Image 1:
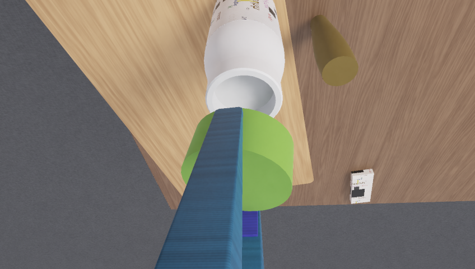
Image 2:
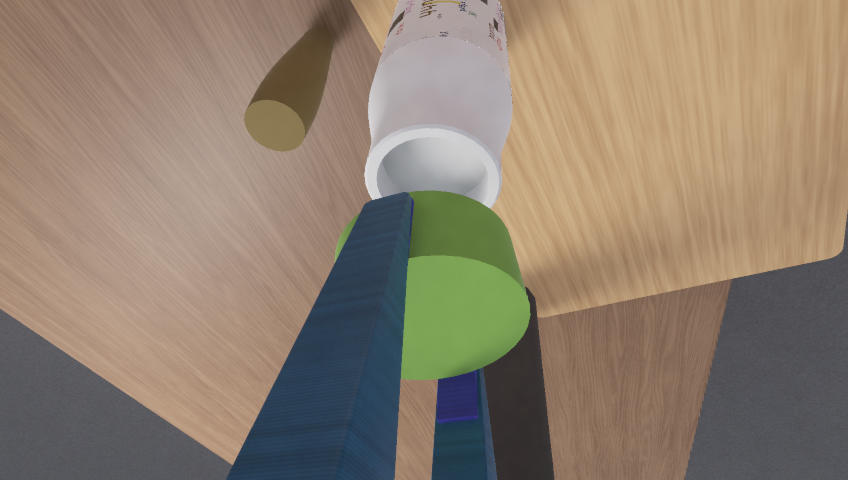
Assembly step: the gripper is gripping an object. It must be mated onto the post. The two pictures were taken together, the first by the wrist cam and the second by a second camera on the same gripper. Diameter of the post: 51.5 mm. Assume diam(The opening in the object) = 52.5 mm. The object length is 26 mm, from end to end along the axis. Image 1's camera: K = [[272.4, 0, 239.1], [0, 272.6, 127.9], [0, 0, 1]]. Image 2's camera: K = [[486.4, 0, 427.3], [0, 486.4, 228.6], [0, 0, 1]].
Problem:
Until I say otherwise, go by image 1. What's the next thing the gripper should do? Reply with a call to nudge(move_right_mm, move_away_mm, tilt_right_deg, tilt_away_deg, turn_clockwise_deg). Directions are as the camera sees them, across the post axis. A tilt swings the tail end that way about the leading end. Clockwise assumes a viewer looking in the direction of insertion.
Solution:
nudge(0.0, -0.2, 9, -2, 0)
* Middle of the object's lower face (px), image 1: [243, 144]
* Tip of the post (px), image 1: [243, 102]
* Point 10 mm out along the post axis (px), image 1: [243, 112]
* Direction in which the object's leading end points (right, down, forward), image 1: [0.17, -0.71, 0.68]
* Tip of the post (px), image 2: [432, 184]
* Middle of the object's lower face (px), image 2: [424, 259]
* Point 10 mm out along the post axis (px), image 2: [430, 202]
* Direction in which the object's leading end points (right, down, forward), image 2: [-0.07, -0.67, 0.74]
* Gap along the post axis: 38 mm
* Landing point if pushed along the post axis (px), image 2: [432, 183]
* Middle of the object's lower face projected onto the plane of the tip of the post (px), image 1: [243, 102]
